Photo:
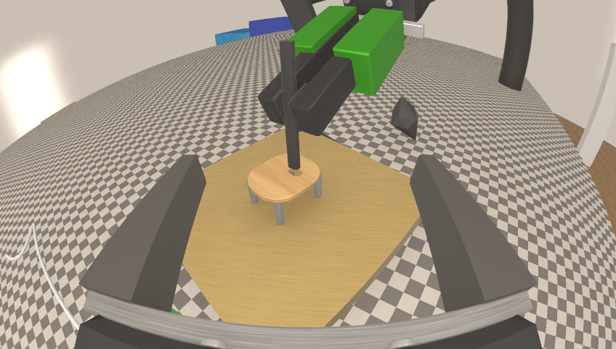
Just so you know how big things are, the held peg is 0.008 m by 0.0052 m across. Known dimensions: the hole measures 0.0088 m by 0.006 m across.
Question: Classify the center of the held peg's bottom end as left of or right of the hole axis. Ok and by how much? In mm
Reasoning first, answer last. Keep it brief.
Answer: Lower end at [294, 166], hole at [295, 171]
Gap along the axis ≈ 2.8 mm
Pushed straight in, it lands at [294, 170]
Its miss has a component of 0.6 px left
Scale that way ≈ 1.65 px/mm
Offset = 0.6 / 1.65 = 0.4 mm
So: Left, 0.4 mm

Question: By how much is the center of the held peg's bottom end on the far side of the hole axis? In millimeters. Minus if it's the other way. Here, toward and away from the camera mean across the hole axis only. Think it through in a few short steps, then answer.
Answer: Lower end at [294, 166], hole at [295, 171]
Gap along the axis ≈ 2.8 mm
Pushed straight in, it lands at [294, 170]
Its miss has a component of 1.2 px farther from the camera
Scale that way ≈ 1.0 px/mm
Offset = 1.2 / 1.0 = 1.2 mm
So: +1.2

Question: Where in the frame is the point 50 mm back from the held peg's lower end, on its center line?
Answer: [289, 86]

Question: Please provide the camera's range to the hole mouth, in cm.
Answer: 15.2 cm

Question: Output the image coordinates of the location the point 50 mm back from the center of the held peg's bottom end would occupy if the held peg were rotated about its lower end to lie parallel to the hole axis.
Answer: [289, 86]
